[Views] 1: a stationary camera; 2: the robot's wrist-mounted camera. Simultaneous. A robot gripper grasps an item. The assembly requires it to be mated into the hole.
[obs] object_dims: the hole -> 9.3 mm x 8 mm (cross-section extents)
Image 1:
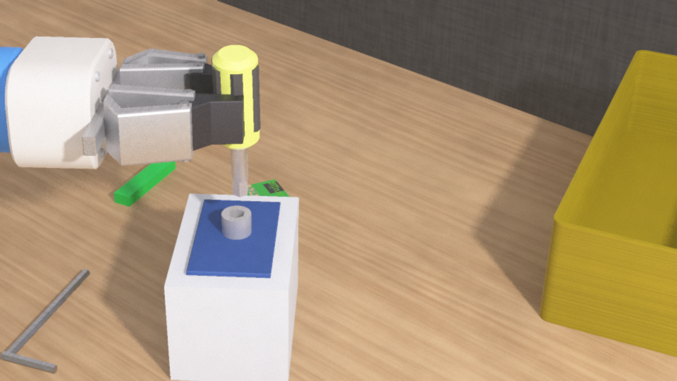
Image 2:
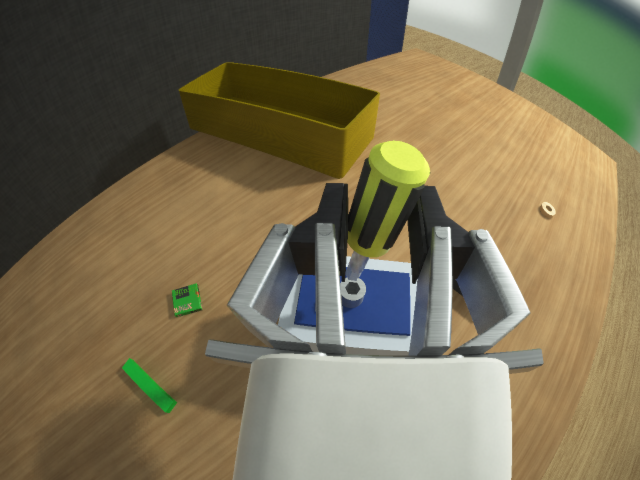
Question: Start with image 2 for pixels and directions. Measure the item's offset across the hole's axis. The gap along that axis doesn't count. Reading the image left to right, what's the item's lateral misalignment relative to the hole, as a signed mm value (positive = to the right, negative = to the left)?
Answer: -2 mm

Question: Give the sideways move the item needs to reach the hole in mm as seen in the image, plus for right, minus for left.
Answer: +2 mm

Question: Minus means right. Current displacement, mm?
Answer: 2 mm

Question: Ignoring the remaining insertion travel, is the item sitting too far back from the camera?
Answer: Yes.

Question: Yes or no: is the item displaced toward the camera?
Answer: No

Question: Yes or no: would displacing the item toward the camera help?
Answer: Yes

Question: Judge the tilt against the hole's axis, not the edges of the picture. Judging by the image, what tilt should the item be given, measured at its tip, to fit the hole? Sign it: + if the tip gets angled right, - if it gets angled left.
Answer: 6°
